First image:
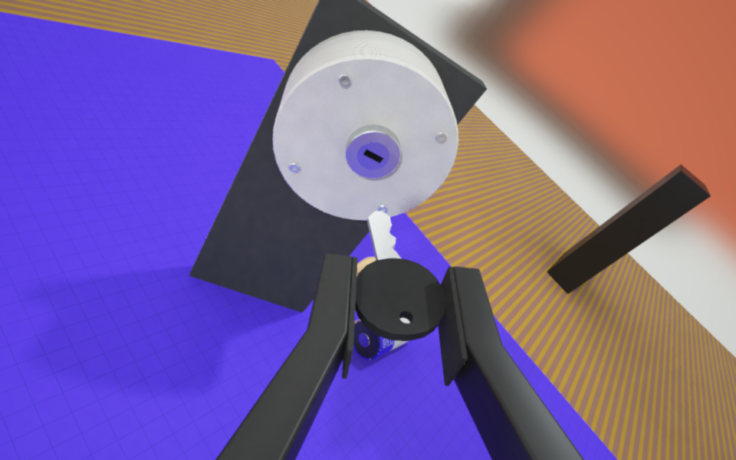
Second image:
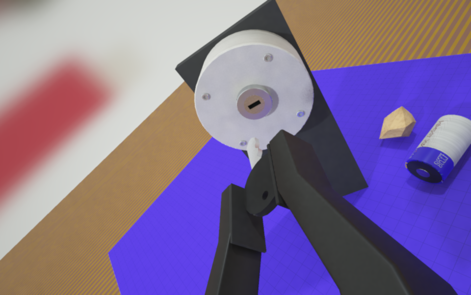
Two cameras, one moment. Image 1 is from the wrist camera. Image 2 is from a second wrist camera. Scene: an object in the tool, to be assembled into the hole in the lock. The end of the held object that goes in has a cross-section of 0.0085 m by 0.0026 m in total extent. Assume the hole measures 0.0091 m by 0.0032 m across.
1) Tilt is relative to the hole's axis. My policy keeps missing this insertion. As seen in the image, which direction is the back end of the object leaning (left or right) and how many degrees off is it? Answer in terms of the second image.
Right, 8 degrees
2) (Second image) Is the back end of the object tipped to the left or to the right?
right
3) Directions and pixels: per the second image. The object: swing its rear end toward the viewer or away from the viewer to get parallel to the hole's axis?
Away
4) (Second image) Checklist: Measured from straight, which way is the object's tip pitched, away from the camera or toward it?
The tip is pitched 5° away from the camera.
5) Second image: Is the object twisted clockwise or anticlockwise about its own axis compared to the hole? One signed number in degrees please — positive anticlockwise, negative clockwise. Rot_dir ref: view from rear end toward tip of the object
24
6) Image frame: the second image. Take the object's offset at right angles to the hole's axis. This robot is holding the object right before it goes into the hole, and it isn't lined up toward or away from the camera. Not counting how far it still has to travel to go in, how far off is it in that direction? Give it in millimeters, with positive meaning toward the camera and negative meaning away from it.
+1.7 mm
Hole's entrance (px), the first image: (373, 156)
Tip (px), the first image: (377, 213)
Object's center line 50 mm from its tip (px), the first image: (409, 337)
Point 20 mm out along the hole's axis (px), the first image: (374, 182)
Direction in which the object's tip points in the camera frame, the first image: [-0.16, -0.72, 0.68]
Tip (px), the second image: (251, 140)
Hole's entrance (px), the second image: (254, 104)
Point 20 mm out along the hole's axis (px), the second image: (255, 120)
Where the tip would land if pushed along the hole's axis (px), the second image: (250, 102)
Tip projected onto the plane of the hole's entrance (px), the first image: (373, 150)
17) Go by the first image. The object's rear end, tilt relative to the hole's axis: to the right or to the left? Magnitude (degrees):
Right, 7 degrees
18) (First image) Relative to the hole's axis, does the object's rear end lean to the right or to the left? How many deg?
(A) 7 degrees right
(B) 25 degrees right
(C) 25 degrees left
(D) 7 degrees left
A
